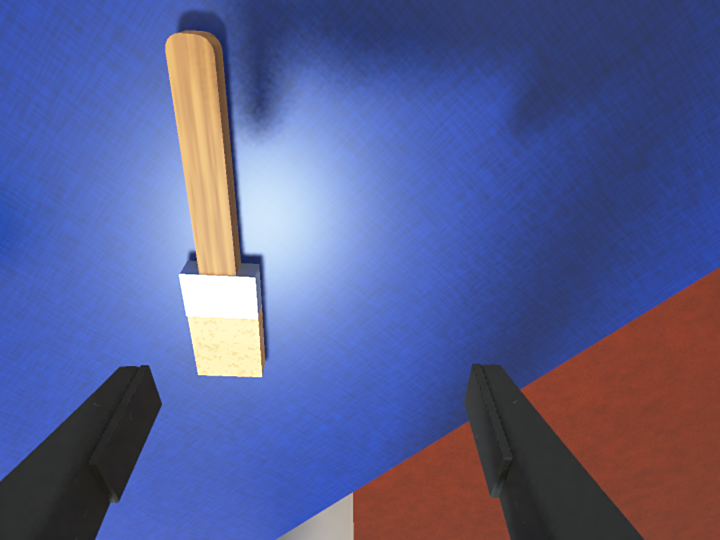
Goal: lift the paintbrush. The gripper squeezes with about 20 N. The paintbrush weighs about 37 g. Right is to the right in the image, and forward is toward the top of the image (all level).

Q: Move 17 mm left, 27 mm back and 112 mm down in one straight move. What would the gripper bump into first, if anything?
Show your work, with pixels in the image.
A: Path of the gripper's tip: (313, 383) to (299, 262)
Height above the table: 103 mm to -10 mm
After 94 mm, a finger hits the paintbrush at (205, 275).
Answer: The paintbrush

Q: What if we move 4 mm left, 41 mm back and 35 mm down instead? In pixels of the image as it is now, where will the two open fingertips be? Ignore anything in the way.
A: (201, 389) and (425, 388)

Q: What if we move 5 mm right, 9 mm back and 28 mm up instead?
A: (144, 493) and (506, 489)
